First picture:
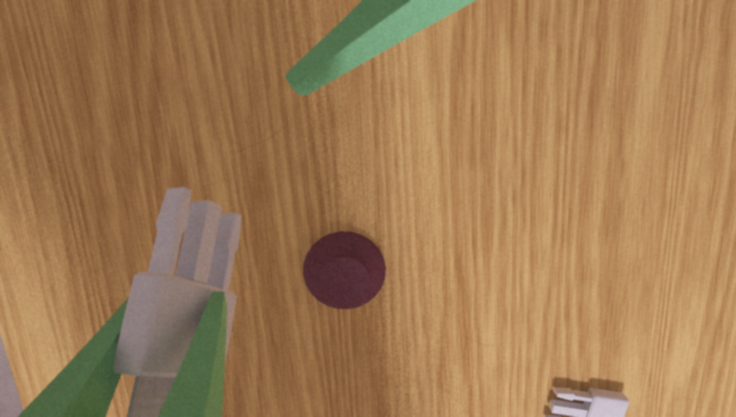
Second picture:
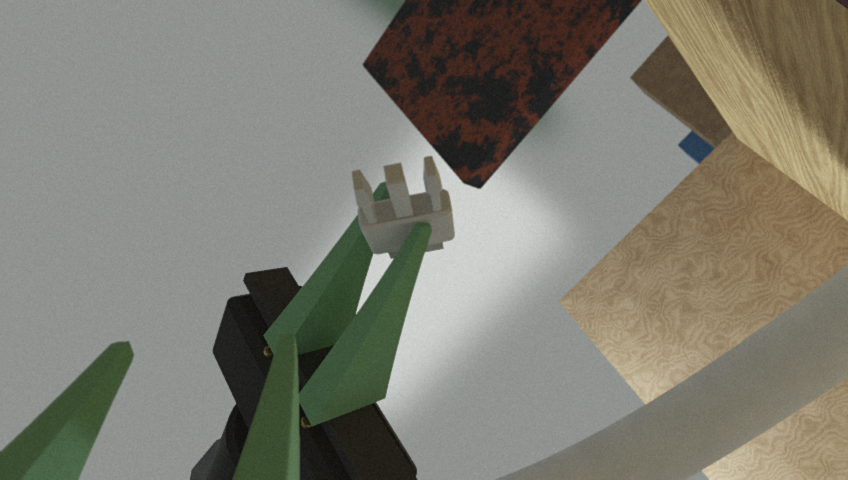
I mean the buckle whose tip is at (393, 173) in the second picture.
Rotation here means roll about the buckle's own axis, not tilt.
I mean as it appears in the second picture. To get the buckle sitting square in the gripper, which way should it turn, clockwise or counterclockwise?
counterclockwise
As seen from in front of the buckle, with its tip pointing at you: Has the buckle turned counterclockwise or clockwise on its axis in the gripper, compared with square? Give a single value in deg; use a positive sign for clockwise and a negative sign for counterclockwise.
25
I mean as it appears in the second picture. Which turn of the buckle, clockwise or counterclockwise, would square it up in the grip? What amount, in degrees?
counterclockwise, 25°
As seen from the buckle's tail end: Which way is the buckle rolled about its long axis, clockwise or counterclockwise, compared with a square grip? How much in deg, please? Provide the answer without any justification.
counterclockwise, 25°
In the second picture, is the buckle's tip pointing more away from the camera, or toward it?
toward
